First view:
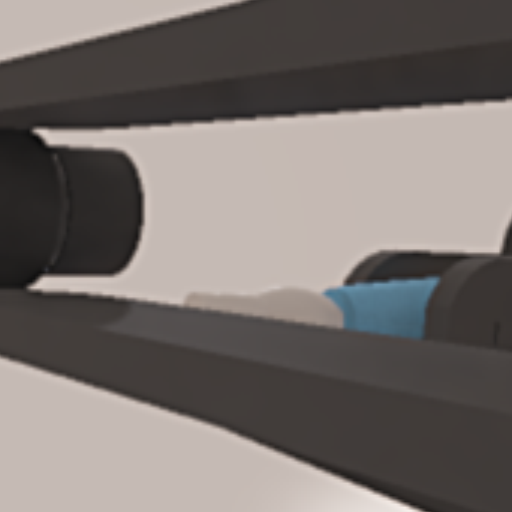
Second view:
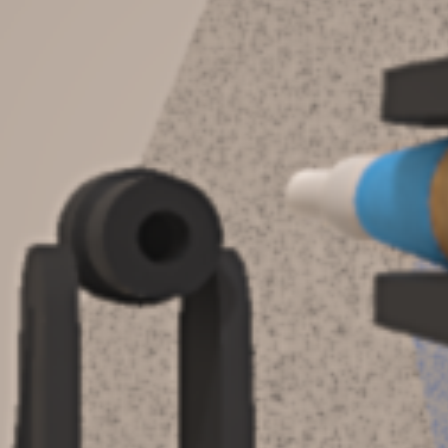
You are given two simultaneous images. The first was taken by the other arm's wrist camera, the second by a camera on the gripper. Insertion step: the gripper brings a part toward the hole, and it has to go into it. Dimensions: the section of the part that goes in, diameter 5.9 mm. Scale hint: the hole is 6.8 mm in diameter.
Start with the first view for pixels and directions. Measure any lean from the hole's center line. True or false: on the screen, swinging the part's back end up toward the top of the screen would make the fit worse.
False
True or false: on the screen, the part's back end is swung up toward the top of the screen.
False
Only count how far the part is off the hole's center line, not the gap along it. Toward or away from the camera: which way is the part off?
Away from the camera
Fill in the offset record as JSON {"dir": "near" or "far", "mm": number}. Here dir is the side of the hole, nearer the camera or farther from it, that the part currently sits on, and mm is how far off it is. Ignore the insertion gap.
{"dir": "far", "mm": 5.9}
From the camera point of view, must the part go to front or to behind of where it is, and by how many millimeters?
To front, 5.9 mm
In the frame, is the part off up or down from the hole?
down
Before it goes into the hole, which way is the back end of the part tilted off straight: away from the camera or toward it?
The back end is tilted 2° toward the camera.
